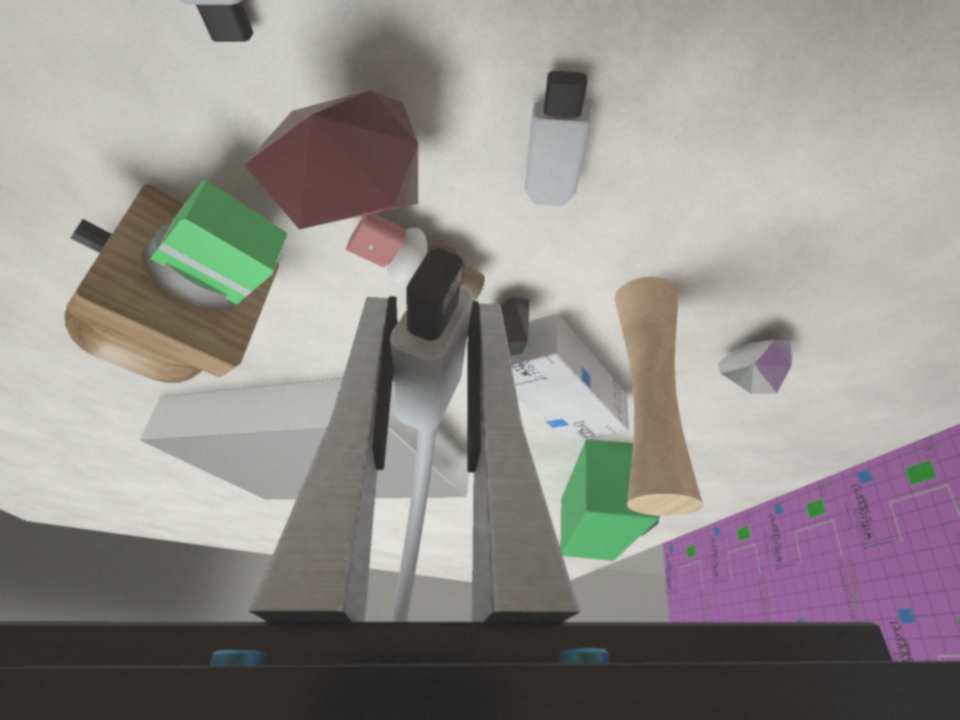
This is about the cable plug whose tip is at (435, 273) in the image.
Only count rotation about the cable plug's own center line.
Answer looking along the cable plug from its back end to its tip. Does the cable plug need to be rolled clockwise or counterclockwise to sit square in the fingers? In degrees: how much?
clockwise, 21.3°

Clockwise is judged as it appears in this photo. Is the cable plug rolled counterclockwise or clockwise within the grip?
clockwise

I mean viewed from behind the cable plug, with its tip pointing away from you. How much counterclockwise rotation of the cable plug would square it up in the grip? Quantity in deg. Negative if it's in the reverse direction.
-21.3
